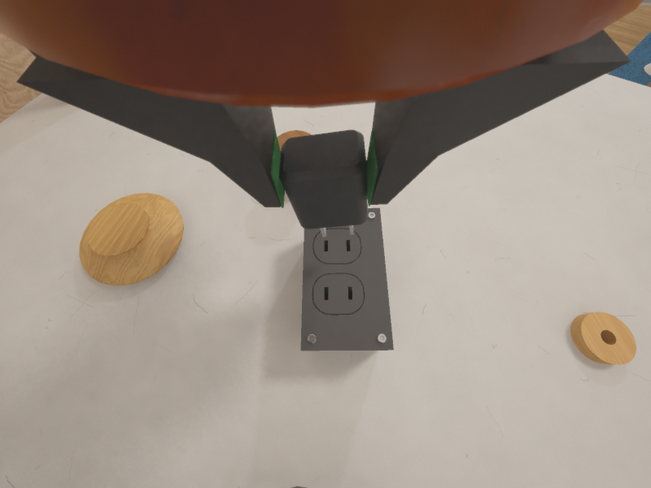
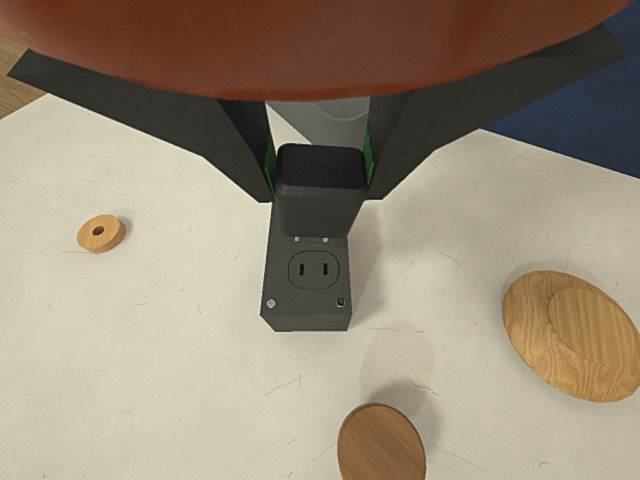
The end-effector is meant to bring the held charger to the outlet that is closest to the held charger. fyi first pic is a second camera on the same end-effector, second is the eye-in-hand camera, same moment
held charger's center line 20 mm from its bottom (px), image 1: (332,204)
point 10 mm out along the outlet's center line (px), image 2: (312,261)
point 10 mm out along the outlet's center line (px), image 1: (337,238)
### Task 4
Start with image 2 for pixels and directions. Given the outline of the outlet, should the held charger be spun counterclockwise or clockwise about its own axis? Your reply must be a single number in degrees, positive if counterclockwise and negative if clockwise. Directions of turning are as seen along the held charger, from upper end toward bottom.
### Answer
0
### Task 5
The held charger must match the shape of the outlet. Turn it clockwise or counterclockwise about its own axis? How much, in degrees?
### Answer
0°
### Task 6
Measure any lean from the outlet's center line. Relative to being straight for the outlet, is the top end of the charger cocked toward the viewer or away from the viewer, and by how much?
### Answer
Toward the viewer, 7°
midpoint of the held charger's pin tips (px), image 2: (310,235)
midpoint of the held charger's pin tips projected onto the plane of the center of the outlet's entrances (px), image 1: (336,252)
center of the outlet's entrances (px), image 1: (337,245)
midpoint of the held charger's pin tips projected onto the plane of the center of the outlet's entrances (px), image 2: (314,262)
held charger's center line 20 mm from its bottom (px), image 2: (314,213)
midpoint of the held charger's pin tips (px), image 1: (338,230)
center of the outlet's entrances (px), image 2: (313,269)
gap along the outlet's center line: 29.0 mm
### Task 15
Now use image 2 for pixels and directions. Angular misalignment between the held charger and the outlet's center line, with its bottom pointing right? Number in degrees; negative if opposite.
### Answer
-7
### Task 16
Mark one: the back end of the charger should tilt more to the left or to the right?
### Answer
left
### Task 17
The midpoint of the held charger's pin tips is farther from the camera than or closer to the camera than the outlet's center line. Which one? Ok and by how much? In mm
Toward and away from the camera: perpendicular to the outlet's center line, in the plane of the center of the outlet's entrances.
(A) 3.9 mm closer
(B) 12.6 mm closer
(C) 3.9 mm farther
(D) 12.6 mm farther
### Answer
C
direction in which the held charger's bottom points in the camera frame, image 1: [0.15, 0.46, 0.87]
